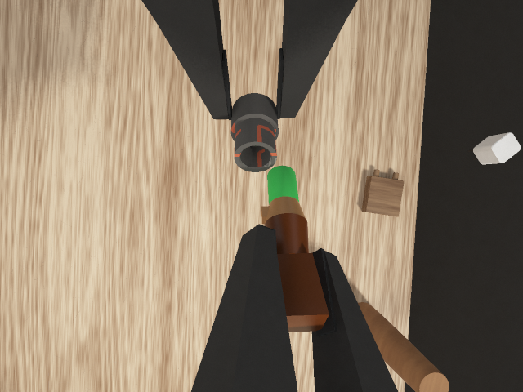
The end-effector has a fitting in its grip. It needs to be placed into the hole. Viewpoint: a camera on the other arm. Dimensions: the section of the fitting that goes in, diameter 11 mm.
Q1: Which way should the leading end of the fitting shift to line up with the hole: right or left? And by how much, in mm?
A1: left, 9 mm
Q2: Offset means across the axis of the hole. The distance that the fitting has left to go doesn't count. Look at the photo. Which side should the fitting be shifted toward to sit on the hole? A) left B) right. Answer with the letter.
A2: A
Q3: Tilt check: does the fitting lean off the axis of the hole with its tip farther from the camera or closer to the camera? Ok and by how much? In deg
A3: 0°
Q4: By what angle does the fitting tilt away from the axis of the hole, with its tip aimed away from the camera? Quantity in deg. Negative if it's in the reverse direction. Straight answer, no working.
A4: 0
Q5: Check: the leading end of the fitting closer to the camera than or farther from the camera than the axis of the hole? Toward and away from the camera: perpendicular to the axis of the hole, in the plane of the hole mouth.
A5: farther
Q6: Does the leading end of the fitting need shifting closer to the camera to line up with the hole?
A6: yes
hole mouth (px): x=255, y=157
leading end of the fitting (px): x=281, y=174
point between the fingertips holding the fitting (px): x=292, y=243
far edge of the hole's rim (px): x=256, y=168
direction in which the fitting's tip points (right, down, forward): [-0.03, -0.79, 0.61]
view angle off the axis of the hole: 45°
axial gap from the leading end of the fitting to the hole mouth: 1 mm
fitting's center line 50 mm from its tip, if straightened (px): x=293, y=302
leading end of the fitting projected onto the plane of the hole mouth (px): x=281, y=172
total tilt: 0°
